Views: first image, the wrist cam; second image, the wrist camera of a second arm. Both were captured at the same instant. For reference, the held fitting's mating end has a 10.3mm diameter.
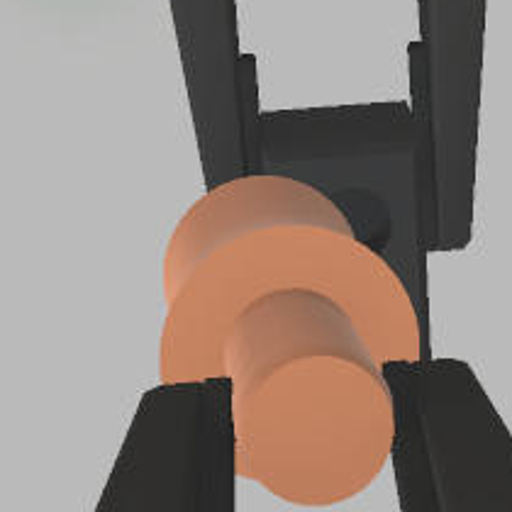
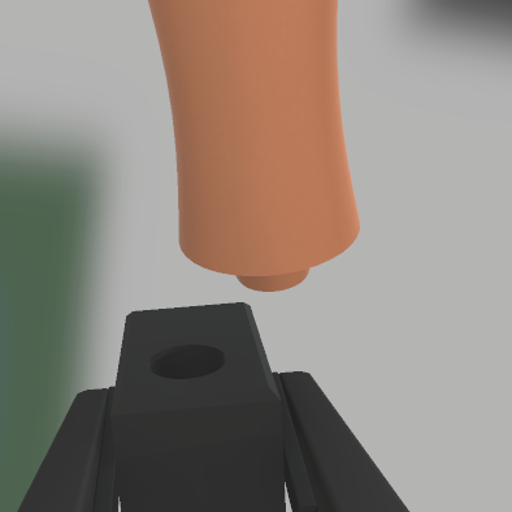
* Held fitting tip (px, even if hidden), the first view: (259, 263)
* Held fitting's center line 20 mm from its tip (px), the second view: (258, 135)
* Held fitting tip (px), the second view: (272, 272)
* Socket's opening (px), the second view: (187, 360)
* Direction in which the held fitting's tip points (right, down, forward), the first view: [-0.16, -0.04, 0.99]
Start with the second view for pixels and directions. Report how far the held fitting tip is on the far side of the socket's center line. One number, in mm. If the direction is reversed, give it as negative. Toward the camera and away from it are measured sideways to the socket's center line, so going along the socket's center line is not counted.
-0.2
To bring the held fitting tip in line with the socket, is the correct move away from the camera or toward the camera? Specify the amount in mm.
Away, 0.2 mm
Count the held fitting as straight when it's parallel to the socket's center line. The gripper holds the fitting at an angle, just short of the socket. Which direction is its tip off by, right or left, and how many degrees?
Right, 4 degrees
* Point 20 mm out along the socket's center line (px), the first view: (364, 286)
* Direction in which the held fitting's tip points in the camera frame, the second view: [0.13, 0.89, 0.44]
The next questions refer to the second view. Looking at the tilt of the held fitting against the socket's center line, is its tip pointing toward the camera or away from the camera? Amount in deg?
Away, 13°
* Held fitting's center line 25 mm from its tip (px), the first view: (273, 304)
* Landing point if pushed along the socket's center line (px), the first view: (259, 227)
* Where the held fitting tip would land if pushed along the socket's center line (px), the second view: (276, 355)
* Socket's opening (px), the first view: (352, 225)
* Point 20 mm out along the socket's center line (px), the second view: (176, 224)
